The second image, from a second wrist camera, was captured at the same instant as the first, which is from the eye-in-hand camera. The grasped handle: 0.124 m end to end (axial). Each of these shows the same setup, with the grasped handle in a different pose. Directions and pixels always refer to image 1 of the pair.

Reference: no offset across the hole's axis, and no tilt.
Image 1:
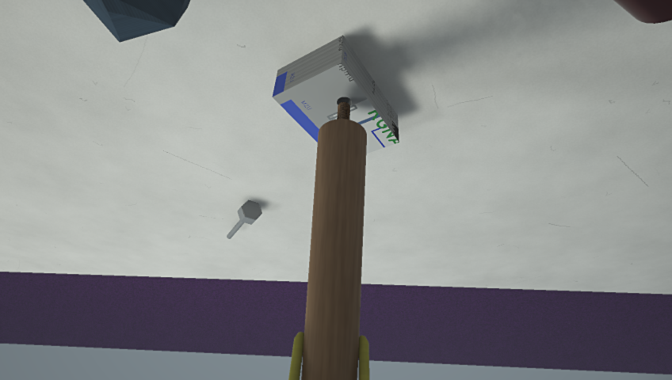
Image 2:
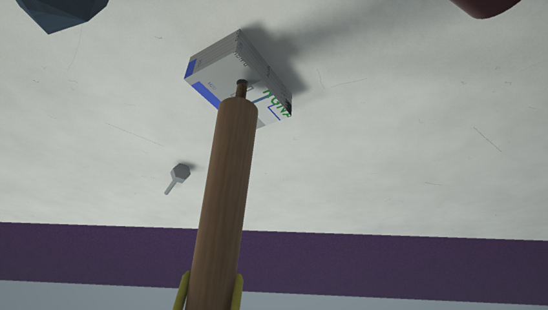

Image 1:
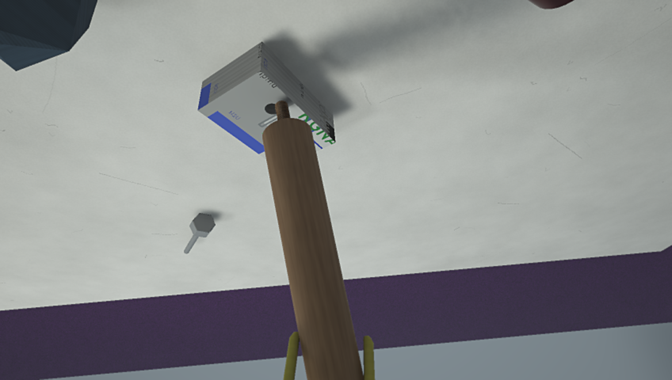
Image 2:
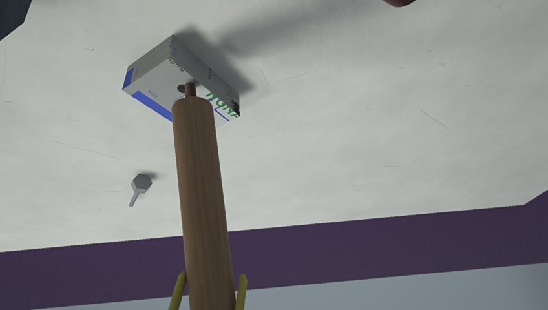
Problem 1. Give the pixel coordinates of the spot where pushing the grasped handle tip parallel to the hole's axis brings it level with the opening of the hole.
(281, 102)

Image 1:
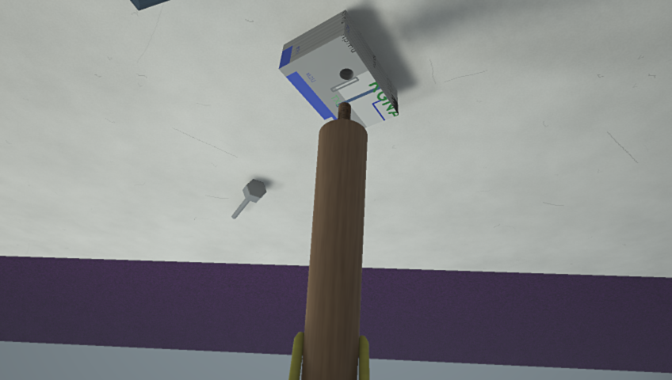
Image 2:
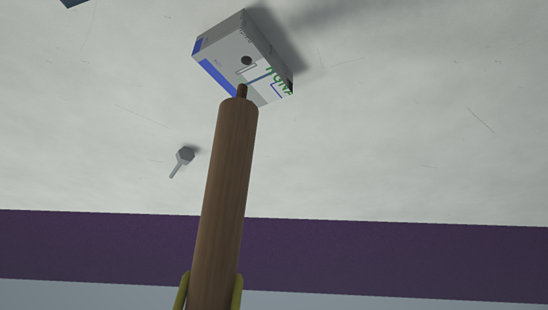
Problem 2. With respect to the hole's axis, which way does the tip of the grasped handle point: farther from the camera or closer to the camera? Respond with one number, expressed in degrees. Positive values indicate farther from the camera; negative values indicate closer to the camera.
0
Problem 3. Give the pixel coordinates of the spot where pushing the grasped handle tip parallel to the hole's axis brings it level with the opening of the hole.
(346, 74)
